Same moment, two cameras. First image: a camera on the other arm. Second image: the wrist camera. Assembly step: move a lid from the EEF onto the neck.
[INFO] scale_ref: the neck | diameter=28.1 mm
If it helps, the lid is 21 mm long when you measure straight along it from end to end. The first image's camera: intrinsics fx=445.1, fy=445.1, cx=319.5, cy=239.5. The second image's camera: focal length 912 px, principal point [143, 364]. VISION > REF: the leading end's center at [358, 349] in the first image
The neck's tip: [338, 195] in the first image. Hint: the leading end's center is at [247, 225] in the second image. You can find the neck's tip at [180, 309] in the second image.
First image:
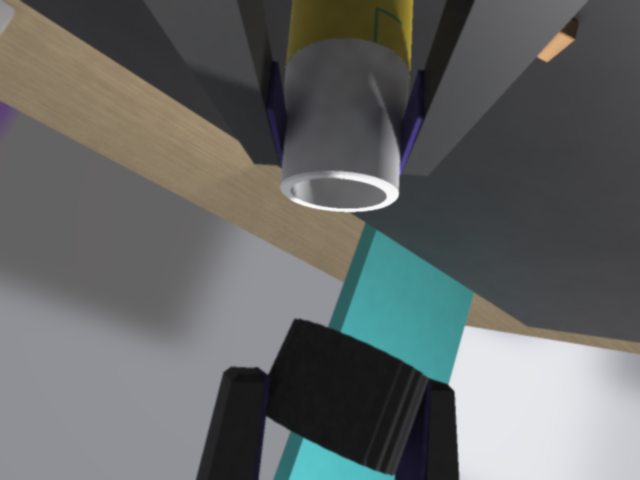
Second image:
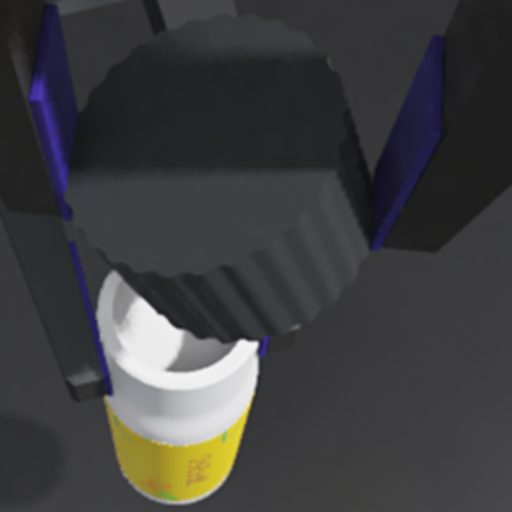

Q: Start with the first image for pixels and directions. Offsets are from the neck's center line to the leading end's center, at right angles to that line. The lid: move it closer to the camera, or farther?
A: Closer
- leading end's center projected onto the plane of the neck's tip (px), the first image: [367, 203]
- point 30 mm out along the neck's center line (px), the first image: [329, 322]
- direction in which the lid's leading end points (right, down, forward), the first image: [0.41, -0.87, 0.29]
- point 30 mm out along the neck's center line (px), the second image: [182, 224]
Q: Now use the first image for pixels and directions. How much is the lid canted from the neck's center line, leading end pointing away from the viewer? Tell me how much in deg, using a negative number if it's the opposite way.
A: 7
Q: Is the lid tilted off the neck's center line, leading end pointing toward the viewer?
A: no
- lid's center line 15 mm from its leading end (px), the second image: [212, 166]
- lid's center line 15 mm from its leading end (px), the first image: [332, 412]
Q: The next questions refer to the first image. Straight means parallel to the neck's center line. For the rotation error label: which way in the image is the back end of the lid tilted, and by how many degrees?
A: Left, 19°
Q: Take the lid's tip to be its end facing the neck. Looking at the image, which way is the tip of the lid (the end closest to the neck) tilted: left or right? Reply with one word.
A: right
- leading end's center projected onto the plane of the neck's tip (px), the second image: [230, 326]
